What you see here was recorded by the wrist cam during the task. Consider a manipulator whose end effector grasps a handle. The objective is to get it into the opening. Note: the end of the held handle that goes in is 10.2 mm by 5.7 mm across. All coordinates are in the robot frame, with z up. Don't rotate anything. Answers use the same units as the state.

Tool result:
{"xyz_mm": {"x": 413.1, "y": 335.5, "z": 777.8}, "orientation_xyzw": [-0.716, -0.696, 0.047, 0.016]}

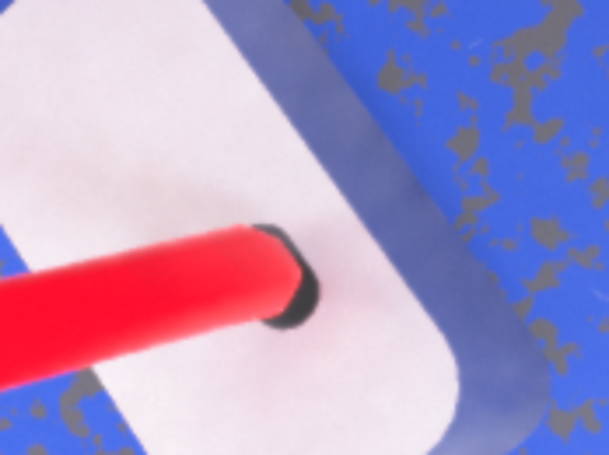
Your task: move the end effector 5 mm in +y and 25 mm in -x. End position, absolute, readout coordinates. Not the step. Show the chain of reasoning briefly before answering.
Now at {"x": 413.1, "y": 335.5, "z": 777.8}
Move by {"x": -25.0, "y": 5.0, "z": 0.0}
x: 413.1 - 25.0 = 388.1
y: 335.5 + 5.0 = 340.5
z: 777.8 + 0.0 = 777.8
Final answer: {"x": 388.1, "y": 340.5, "z": 777.8}
